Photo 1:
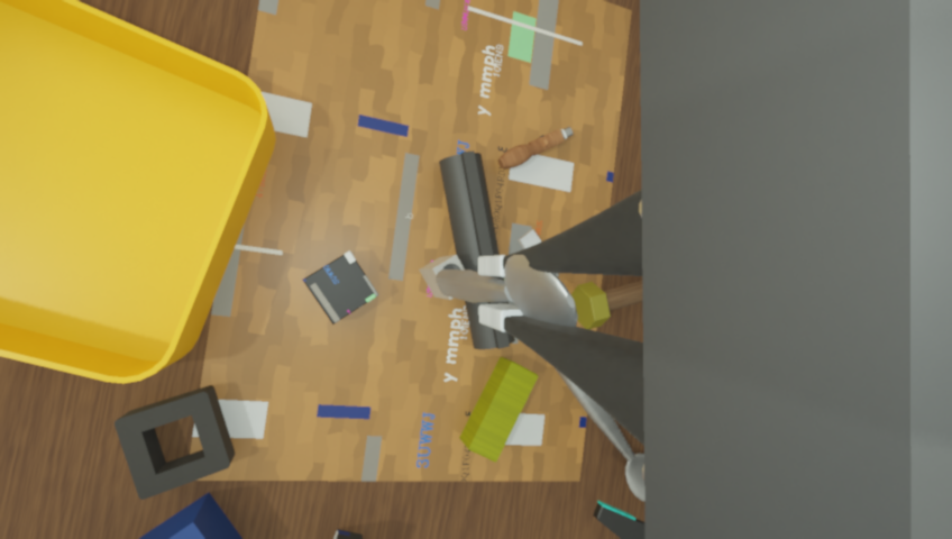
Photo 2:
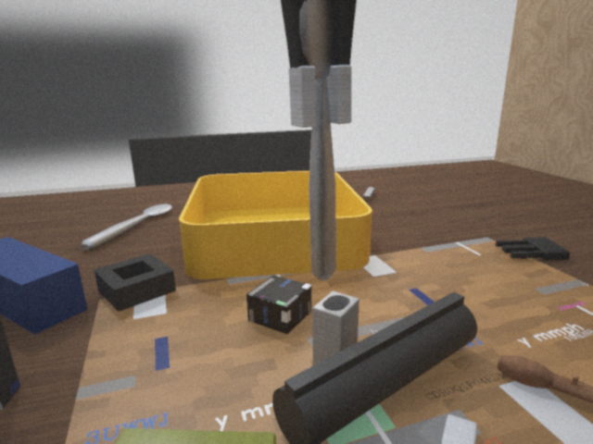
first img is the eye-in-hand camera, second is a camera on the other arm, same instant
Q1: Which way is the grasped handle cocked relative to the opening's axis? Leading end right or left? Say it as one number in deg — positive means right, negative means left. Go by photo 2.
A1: +1

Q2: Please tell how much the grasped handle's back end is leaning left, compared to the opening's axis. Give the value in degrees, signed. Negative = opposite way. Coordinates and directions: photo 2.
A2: +1

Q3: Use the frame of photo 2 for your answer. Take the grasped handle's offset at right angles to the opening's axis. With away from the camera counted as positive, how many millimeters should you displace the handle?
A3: -5.3 mm

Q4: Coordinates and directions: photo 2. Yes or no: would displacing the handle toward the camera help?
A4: Yes

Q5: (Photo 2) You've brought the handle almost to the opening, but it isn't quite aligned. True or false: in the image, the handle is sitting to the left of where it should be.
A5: True

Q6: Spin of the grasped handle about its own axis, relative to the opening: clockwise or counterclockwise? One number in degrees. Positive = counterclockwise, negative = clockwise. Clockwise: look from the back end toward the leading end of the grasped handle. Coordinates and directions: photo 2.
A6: -3

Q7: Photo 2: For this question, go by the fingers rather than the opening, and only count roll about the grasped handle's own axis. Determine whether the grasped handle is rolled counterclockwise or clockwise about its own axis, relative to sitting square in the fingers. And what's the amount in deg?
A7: 26° counterclockwise
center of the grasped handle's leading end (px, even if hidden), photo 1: [445, 282]
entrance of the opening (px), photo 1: [453, 277]
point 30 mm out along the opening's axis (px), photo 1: [469, 277]
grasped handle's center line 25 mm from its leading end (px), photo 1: [457, 284]
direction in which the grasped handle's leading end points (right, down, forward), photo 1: [-0.30, -0.01, 0.95]
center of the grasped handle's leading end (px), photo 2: [324, 276]
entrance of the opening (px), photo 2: [336, 302]
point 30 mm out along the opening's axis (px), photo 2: [337, 247]
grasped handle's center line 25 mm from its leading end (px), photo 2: [323, 230]
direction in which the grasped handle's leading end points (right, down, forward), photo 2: [0.04, 0.94, 0.34]
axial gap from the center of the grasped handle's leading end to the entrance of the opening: 11.7 mm
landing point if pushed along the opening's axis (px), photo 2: [324, 297]
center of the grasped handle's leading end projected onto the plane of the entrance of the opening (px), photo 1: [439, 282]

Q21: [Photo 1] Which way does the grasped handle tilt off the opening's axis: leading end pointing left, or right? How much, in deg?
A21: 0°

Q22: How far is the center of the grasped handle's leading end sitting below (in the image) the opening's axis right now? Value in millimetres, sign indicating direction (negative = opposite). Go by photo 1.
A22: +2.8
